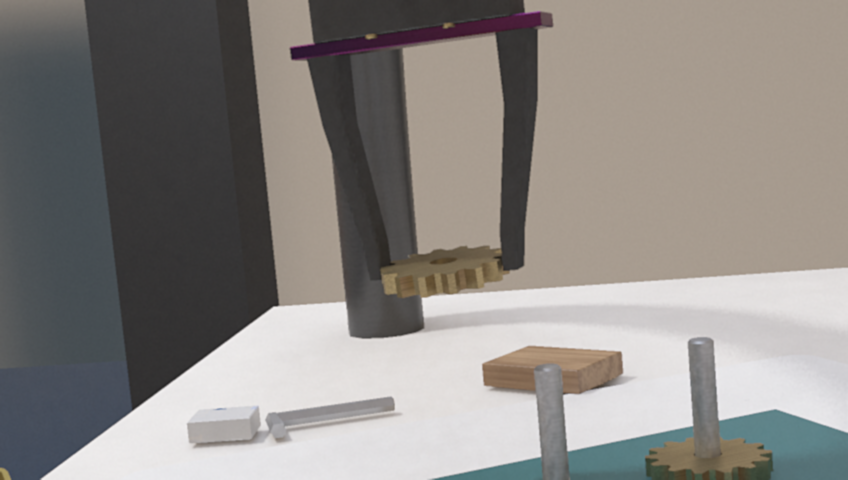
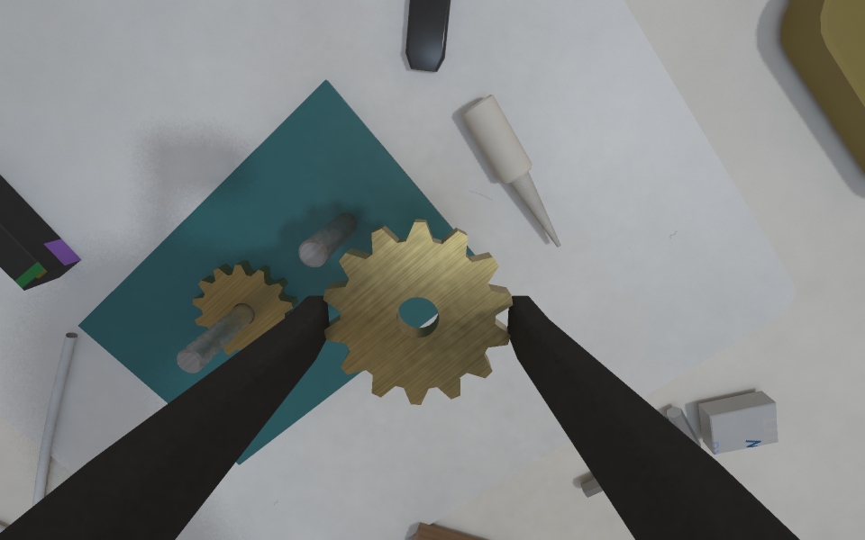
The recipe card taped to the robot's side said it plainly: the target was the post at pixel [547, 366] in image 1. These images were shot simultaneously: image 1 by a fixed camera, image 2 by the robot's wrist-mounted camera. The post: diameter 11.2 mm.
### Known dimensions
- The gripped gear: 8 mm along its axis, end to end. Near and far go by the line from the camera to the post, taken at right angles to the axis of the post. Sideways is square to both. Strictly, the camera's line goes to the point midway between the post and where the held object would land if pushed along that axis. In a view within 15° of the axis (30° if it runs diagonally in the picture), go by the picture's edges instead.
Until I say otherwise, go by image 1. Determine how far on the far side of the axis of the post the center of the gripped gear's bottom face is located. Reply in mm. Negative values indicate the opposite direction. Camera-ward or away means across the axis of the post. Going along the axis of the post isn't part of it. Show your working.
Image 1: leading end at [446, 280], post at [547, 366]
Image 2: leading end at [418, 308], post at [312, 254]
Let g be the gap along the axis, d the offset away from image 1's camera, and s the offset to the right in image 1
s ≈ -38.9 mm
In image 1 it looks 39.0 mm out along the axis: 0.98 g + 0.22 d + 0.01 s = 39.0
In image 2 it looks 33.1 mm across the axis (down is positive): 0.92 d - 0.4 s = 33.1
Solving: g = 35.9 mm, d = 19.1 mm
Final answer: +19.1
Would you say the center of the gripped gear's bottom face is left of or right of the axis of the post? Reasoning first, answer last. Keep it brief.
Leading end at [446, 280], post at [547, 366]
Gap along the axis ≈ 36.0 mm
Pushed straight on, it lands at [453, 363]
Its miss has a component of 93.0 px left
Scale that way ≈ 2.39 px/mm
Offset = 93.0 / 2.39 = 38.9 mm
Final answer: left
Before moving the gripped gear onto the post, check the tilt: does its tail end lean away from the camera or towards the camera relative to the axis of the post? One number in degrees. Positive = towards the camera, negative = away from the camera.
+5
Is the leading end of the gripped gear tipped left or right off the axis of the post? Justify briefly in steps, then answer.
Leading end at [446, 280]
10 mm back along its center line: [443, 257]
If it were straight, that would be at [444, 257]
The difference has a component of 1.4 px left
At about 2.36 px/mm, that's 1.4 / 2.36 = 0.6 mm
Its tail end leans asin(0.6 / 10) = 3° that way, so its leading end points right
Final answer: right
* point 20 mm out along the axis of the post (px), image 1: [543, 318]
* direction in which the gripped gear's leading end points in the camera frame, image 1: [0.15, 0.97, 0.19]
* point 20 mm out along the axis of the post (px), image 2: [294, 270]
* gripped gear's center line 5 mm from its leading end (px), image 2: [418, 313]
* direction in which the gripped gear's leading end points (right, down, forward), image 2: [0.00, -0.21, 0.98]
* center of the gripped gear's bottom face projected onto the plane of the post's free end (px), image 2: [424, 272]
